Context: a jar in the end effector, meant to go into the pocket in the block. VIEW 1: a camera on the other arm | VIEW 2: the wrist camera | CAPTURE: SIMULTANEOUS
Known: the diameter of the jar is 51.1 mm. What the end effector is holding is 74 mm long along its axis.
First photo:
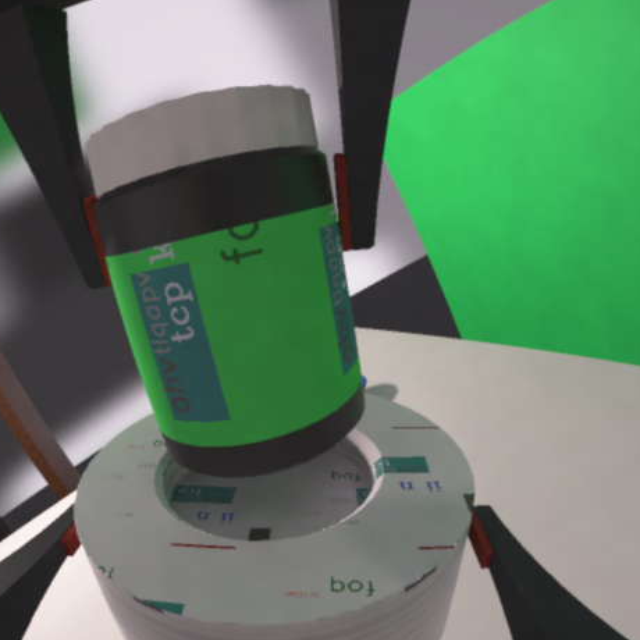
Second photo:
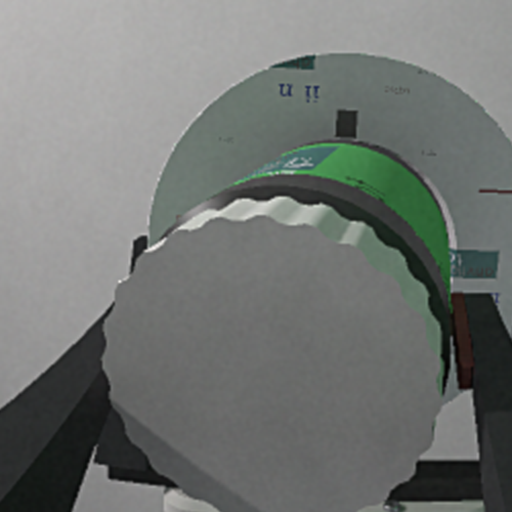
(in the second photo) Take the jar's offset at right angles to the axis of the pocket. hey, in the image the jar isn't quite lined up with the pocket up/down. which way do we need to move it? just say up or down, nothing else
down
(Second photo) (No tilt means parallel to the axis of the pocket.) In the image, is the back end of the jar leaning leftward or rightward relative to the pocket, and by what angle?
Leftward, 9°
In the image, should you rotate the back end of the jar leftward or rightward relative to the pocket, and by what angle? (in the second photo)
Rightward, 9°
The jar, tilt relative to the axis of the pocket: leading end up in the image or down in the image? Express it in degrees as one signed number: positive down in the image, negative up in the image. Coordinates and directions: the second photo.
-1
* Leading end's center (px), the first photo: (265, 422)
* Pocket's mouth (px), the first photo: (267, 463)
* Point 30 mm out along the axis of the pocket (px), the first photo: (259, 350)
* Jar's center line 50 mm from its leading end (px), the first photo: (218, 223)
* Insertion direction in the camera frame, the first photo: [0.00, 0.90, 0.43]
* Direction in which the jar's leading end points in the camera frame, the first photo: [0.16, 0.88, 0.45]
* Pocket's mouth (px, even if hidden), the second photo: (341, 255)
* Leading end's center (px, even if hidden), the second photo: (341, 245)
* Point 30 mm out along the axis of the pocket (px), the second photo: (343, 292)
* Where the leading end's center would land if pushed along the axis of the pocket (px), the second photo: (340, 236)
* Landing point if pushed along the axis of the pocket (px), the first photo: (268, 453)
